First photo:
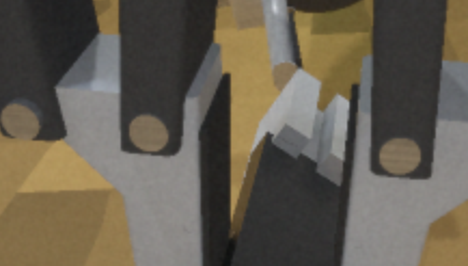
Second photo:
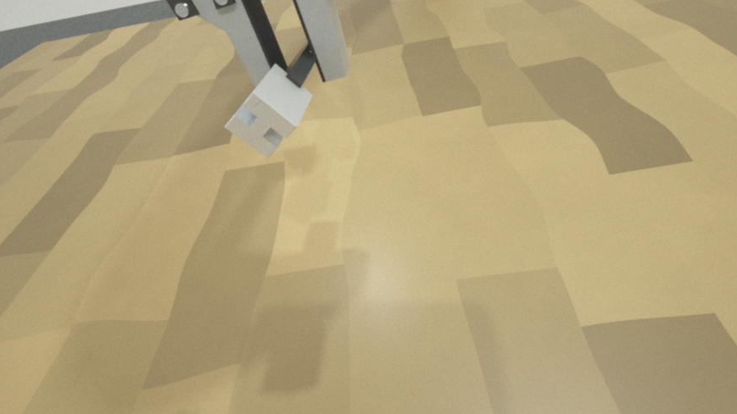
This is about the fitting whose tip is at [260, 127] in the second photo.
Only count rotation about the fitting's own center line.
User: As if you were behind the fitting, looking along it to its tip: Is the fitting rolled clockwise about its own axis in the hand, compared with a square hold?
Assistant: yes

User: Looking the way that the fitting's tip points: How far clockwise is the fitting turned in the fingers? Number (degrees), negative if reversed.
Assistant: 31

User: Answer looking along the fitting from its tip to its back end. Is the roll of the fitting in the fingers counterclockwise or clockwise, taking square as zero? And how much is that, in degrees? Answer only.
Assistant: counterclockwise, 31°

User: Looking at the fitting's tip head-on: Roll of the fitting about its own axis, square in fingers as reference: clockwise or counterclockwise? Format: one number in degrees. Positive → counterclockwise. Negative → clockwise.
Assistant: 31
